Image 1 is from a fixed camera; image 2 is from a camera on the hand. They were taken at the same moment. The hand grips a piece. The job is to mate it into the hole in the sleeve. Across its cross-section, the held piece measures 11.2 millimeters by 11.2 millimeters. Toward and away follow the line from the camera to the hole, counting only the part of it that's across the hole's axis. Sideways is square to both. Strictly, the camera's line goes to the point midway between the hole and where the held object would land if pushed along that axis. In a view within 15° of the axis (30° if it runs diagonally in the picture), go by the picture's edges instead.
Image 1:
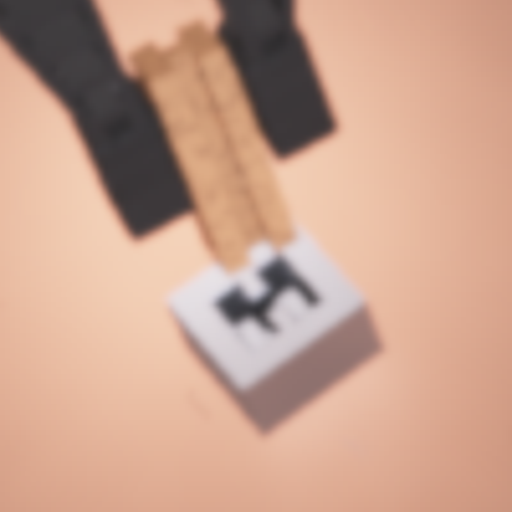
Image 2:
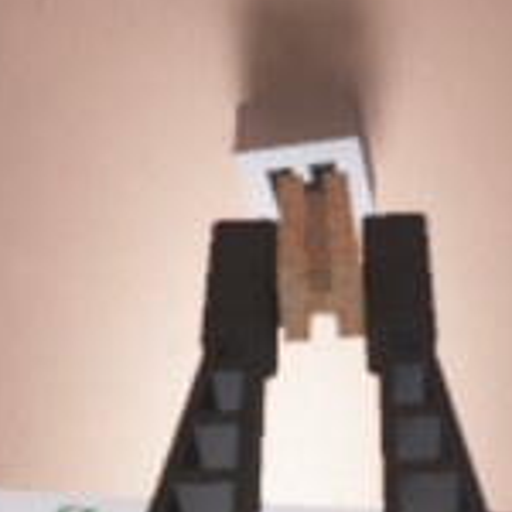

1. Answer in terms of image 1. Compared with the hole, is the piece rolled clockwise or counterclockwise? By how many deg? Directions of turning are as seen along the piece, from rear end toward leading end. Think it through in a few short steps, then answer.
Across its leading end, its midline runs from x=216, y=261 to x=288, y=224
Matched to the hole, that would run from x=217, y=263 to x=286, y=222
So it's rolled about 8° clockwise
Answer: clockwise, 8°

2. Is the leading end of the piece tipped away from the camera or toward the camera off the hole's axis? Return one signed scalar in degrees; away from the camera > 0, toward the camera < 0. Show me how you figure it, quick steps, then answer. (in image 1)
If it were straight, the piece would be seen about 37° from end-on
It's seen about 60° from end-on
Its rear end leans 60 - 37 = 23° away from the camera, so its leading end points toward the camera
Answer: -23

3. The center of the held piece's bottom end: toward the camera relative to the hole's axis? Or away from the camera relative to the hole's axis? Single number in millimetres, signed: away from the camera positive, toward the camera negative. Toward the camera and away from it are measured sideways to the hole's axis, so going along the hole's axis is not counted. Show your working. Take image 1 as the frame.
Image 1: leading end at x=252, y=242, hole at x=265, y=299
Image 2: leading end at x=315, y=204, hole at x=307, y=190
Let g be the gap along the axis, d the offset away from image 1's camera, and s the offset to the right in image 1
s ≈ 1.3 mm
In image 1 it looks 8.3 mm out along the axis: 0.59 g + 0.81 d = 8.3
In image 2 it looks 2.3 mm out along the axis: 0.71 g - 0.7 d + 0.03 s = 2.3
Solving: g = 7.7 mm, d = 4.6 mm
Answer: 4.6
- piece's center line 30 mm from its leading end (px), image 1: x=184, y=73
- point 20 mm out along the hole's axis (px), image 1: x=234, y=222
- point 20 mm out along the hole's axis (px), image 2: x=305, y=279
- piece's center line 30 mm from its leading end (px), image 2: x=321, y=290
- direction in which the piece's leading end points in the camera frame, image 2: [-0.08, -0.39, 0.92]
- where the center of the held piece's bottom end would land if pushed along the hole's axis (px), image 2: x=316, y=171
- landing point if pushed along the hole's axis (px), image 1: x=264, y=272

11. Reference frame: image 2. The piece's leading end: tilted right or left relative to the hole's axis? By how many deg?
left, 1°

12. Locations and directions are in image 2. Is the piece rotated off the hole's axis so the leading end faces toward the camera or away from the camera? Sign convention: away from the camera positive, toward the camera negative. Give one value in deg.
23

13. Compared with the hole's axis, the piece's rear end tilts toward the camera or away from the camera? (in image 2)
toward
